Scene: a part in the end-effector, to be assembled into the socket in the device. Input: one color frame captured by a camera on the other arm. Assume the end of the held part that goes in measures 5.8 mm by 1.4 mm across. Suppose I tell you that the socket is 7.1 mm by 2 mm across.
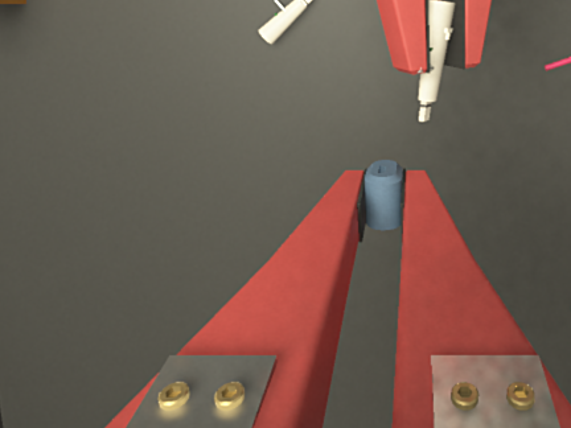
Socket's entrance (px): (382, 169)
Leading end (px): (424, 120)
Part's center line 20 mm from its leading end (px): (432, 62)
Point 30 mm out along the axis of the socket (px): (379, 68)
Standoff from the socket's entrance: 8.0 mm
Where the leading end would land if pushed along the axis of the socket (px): (424, 142)
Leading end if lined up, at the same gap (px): (381, 143)
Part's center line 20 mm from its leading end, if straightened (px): (424, 62)
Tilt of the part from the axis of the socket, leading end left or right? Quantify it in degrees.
7.5° left
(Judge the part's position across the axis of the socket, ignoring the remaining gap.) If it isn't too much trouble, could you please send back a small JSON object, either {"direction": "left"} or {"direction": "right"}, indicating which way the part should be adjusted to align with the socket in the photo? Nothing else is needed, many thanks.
{"direction": "left"}
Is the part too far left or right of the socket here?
right
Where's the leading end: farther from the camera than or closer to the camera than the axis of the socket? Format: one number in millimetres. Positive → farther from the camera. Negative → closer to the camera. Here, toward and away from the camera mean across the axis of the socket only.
27.0
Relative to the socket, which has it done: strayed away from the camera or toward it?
away
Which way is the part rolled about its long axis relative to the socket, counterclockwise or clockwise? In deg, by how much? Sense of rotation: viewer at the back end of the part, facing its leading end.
Unclear from this view: probably between 37.0° clockwise and 0.0°. I'd look again from closer, or from another side.
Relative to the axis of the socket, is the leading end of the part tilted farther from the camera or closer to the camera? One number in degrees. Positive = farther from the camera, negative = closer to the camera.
0.4
